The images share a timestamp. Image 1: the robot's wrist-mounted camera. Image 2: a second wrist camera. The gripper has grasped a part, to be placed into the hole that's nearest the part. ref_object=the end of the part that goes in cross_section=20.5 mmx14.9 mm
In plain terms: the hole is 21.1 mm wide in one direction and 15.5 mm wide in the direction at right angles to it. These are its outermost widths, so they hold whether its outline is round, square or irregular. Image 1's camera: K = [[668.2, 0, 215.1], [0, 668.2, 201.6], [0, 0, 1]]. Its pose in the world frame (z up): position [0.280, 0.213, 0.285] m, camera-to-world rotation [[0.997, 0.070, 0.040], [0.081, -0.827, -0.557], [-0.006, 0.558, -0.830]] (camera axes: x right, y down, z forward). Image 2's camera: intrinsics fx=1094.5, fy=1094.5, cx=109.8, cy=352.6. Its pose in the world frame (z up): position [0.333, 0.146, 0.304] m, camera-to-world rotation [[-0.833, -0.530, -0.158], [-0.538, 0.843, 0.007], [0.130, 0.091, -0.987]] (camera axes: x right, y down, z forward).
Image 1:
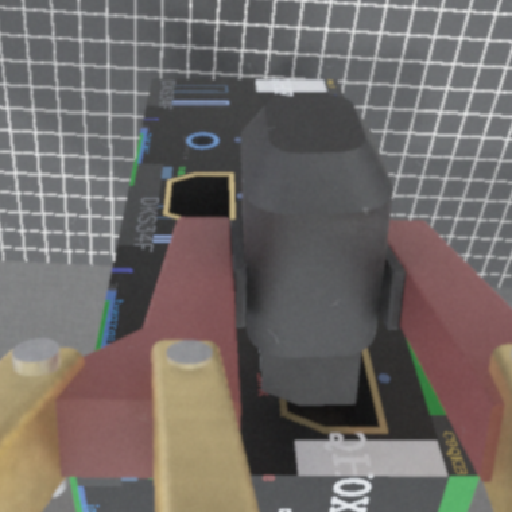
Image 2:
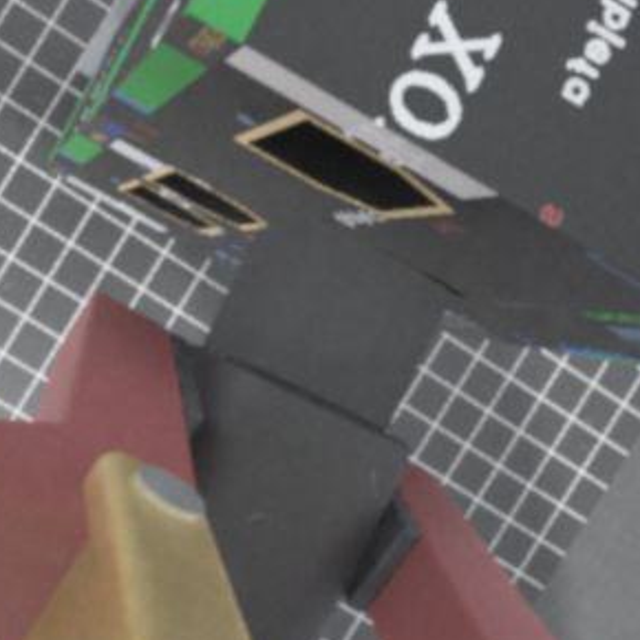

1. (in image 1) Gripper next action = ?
Tilt the part's back end 2.3° right, pivoting on its tip. Shift the part 4.5 mm right and 2.2 mm to the far side. Then push it straight in.
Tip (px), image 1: [302, 358]
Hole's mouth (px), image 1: [326, 379]
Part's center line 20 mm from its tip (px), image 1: [306, 270]
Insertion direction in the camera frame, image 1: [0.00, 0.83, 0.56]
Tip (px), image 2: [355, 256]
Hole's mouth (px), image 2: [341, 170]
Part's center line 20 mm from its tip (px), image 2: [265, 444]
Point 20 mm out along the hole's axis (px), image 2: [244, 354]
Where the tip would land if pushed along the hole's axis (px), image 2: [388, 194]
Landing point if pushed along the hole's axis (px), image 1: [300, 384]
